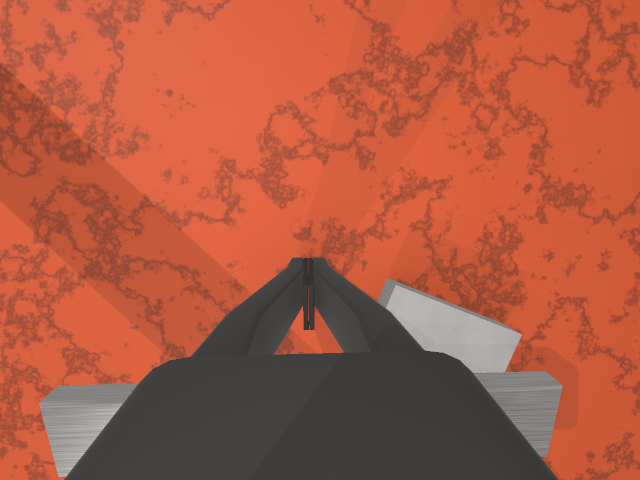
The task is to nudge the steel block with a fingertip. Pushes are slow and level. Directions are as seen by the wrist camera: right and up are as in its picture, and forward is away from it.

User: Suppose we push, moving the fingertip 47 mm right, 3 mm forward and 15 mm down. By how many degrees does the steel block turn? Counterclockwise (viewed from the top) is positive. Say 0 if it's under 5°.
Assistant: 0

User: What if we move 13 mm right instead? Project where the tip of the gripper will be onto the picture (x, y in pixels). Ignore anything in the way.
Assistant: [332, 275]
